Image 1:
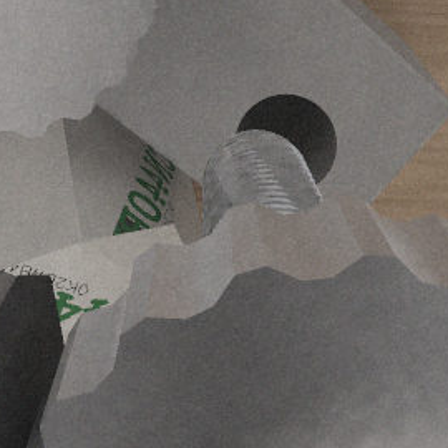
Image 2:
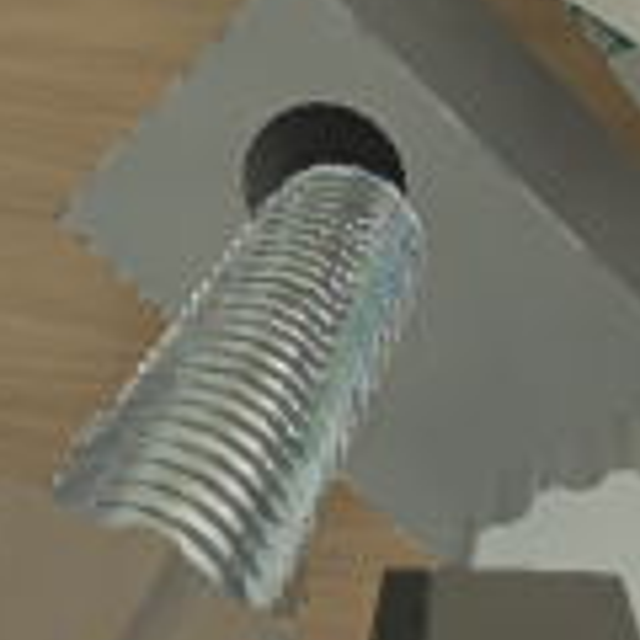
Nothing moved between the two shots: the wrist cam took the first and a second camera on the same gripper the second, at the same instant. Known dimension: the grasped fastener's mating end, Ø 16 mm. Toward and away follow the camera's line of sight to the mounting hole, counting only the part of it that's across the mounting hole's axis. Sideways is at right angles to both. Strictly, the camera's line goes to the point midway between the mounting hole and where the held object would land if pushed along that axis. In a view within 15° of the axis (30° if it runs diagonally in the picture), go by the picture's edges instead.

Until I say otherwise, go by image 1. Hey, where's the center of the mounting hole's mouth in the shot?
(286, 145)
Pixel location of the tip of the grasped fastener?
(256, 182)
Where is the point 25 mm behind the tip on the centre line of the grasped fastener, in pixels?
(267, 230)
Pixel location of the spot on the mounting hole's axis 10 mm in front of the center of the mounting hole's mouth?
(288, 163)
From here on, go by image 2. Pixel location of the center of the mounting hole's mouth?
(324, 186)
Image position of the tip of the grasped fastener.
(343, 245)
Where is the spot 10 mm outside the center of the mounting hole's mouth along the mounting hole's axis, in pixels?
(307, 212)
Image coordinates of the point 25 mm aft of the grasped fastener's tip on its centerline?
(278, 355)
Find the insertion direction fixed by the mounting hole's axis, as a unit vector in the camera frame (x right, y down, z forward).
[0.08, -0.43, 0.90]
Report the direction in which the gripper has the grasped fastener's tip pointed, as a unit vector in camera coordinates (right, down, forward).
[0.13, -0.48, 0.87]
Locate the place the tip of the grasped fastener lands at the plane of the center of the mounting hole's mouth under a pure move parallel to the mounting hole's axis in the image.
(372, 190)
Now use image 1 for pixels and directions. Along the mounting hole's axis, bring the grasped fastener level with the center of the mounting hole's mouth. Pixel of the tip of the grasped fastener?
(256, 145)
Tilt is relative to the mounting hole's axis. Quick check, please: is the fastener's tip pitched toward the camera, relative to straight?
No
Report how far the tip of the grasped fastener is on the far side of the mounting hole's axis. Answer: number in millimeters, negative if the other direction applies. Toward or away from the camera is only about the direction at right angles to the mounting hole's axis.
0
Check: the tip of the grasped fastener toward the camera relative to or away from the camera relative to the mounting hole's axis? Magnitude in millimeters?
0 mm
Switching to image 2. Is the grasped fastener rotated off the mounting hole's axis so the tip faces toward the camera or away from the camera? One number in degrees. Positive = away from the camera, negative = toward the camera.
-4.7
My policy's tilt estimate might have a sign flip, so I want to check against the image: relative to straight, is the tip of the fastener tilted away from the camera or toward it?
The tip is tilted toward the camera.
